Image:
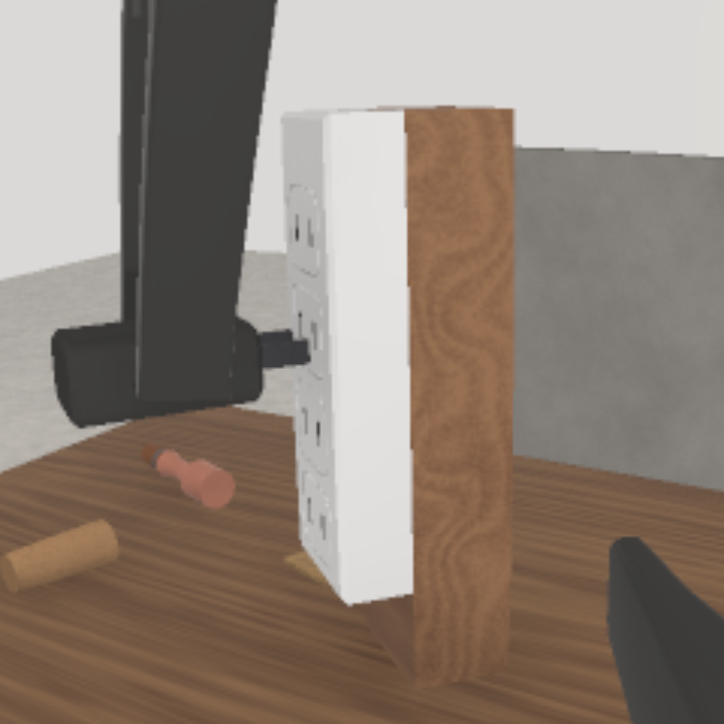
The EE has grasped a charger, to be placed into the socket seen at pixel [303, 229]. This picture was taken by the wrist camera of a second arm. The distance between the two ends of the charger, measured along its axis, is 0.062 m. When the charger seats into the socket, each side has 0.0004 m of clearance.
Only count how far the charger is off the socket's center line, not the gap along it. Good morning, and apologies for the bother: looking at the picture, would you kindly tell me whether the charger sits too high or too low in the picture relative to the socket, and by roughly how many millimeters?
Too low, by 29 mm

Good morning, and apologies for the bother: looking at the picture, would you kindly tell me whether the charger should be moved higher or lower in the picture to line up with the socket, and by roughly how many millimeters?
Higher, by 29 mm

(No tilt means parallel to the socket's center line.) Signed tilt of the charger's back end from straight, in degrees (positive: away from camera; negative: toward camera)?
-5°

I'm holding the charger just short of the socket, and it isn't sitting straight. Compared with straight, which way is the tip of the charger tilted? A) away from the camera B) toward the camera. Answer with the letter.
A

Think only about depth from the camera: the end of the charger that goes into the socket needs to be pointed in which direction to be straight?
Toward the camera
